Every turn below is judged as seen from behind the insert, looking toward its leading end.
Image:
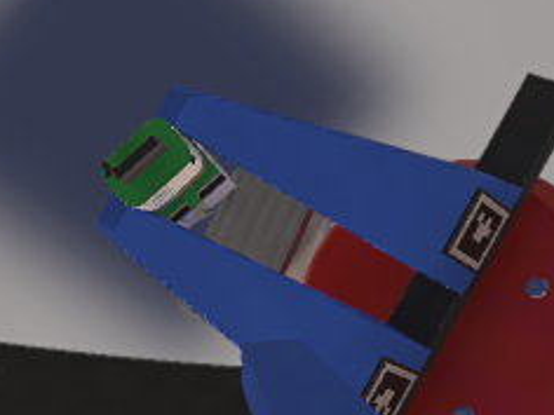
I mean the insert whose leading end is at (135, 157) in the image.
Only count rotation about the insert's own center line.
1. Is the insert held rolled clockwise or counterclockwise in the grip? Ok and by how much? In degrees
20 deg counterclockwise
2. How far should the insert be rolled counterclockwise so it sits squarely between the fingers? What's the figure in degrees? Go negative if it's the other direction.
-20
